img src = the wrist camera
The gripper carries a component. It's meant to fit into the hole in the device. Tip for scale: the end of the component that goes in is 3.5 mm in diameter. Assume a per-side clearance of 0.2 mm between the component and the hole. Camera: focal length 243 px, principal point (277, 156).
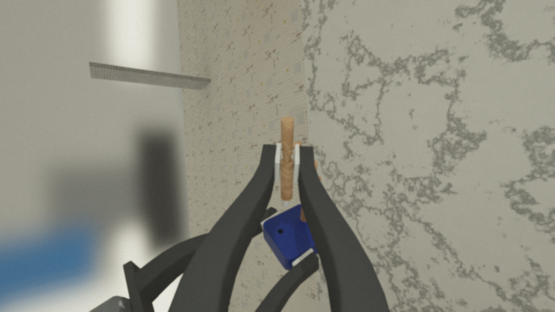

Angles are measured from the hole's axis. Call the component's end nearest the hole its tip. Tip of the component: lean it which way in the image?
Left

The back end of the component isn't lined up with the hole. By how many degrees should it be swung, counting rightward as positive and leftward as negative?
+2°

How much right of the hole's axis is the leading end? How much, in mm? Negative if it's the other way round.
+3.1

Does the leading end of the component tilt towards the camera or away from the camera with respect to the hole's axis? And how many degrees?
towards, 2°

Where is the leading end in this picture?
(286, 205)

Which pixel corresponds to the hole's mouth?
(280, 231)

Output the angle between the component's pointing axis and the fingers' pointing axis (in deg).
92°

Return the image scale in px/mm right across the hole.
1.4

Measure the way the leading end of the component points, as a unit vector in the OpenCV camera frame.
[0.01, 0.81, 0.58]

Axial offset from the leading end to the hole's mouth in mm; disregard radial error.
27.4 mm

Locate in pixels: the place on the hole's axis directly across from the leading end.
(281, 205)

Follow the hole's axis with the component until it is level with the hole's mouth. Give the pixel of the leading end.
(284, 231)
